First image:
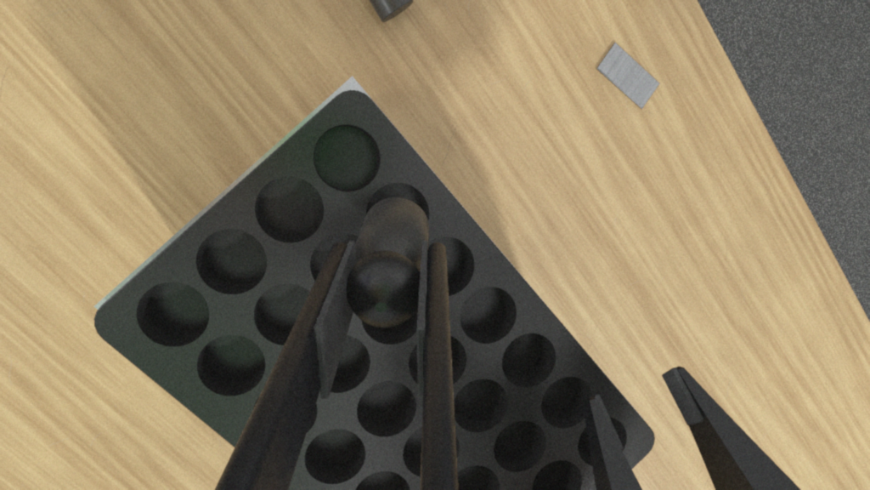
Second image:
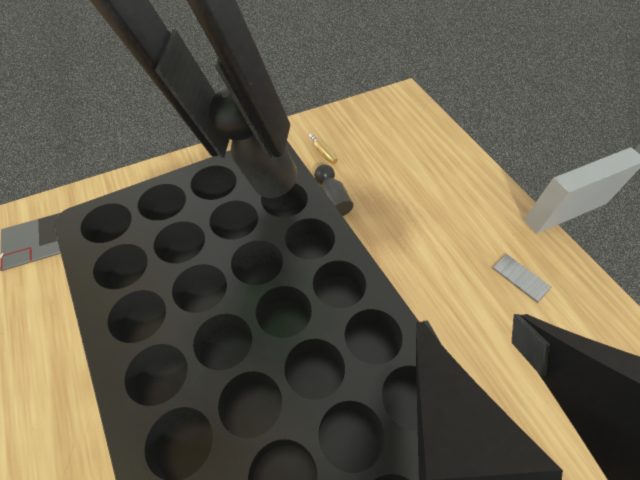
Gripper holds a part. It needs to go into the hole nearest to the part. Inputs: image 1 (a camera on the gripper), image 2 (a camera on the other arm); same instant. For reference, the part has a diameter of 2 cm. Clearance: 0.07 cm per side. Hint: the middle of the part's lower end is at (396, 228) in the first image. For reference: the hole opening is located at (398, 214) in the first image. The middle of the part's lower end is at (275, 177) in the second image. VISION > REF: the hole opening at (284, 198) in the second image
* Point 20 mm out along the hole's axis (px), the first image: (407, 223)
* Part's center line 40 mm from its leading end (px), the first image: (384, 287)
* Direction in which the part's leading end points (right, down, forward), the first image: [0.00, -0.38, 0.93]
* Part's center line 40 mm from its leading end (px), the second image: (237, 114)
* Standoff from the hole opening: 15.7 mm
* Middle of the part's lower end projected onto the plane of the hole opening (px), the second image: (277, 201)
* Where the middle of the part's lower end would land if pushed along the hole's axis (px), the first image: (390, 221)
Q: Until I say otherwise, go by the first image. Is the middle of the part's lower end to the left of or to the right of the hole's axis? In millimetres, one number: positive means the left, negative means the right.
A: 2.6
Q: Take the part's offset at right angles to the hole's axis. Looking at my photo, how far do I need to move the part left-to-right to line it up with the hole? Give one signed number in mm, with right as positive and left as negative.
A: +2.6 mm
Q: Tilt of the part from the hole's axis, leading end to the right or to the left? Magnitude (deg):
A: Right, 12 deg
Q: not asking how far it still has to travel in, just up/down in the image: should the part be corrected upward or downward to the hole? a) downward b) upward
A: b
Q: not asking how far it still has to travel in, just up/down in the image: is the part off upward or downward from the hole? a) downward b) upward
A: a
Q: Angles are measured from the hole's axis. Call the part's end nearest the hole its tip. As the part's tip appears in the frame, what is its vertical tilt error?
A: Tip tilted up
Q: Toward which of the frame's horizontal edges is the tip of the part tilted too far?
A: Toward the top edge
